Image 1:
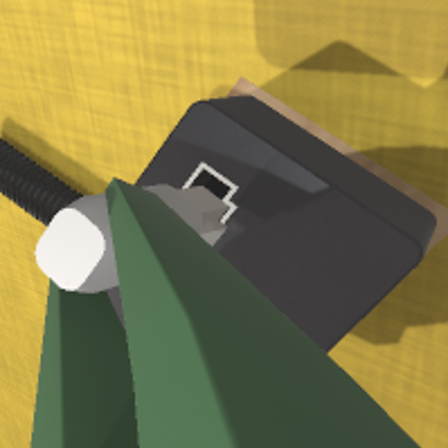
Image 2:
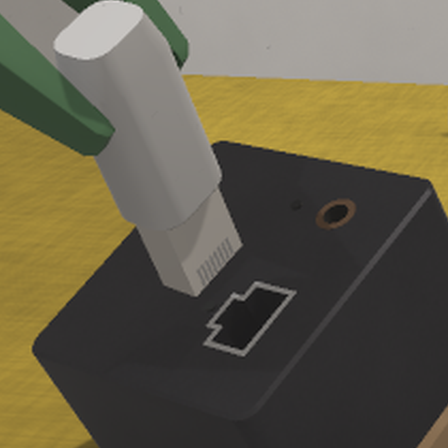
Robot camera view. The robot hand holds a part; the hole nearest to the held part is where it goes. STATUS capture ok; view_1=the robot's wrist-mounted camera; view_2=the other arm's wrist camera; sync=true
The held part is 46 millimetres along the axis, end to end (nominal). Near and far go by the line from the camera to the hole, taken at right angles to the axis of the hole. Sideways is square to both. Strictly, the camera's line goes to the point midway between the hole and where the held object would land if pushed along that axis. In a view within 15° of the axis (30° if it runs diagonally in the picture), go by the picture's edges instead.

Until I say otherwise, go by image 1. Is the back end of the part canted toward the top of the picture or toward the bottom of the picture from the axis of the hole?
Up
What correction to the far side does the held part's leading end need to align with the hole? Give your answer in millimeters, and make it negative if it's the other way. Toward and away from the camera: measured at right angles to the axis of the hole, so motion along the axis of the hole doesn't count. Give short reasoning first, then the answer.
Image 1: leading end at [198, 219], hole at [199, 201]
Image 2: leading end at [203, 266], hole at [249, 318]
Let g be the gap along the axis, d the offset away from image 1's camera, and s the offset downward in image 1
s ≈ 3.2 mm
In image 1 it looks 1.7 mm out along the axis: 0.32 g + 0.95 d - 0.03 s = 1.7
In image 2 it looks 10.3 mm out along the axis: 0.79 g + 0.05 d + 0.61 s = 10.3
Solving: g = 10.7 mm, d = -1.7 mm
Answer: 1.7
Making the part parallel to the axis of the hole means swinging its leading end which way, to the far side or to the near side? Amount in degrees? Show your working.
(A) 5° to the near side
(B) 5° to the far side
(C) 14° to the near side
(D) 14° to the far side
Leading end at [198, 219]
30 mm back along its center line: [121, 237]
If it were straight, that would be at [141, 247]
The difference has a component of 13.4 px to the far side
At about 5.64 px/mm, that's 13.4 / 5.64 = 2.4 mm
Its back end leans asin(2.4 / 30) = 5° that way, so its leading end points to the near side
Answer: B
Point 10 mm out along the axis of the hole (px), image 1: [183, 208]
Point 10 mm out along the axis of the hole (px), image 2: [223, 273]
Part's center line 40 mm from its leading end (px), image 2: [114, 64]
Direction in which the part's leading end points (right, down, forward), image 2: [0.24, 0.69, 0.68]
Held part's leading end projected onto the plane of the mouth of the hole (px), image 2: [232, 314]
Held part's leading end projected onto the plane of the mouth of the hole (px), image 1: [214, 210]
